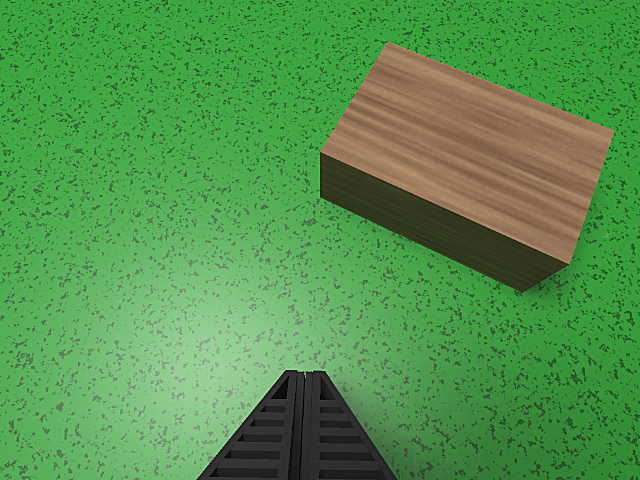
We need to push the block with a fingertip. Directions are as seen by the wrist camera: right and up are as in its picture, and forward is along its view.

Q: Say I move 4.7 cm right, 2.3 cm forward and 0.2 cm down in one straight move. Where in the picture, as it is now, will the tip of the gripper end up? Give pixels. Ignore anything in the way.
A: [459, 371]

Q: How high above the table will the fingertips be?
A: -1.2 cm

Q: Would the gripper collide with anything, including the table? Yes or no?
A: Yes
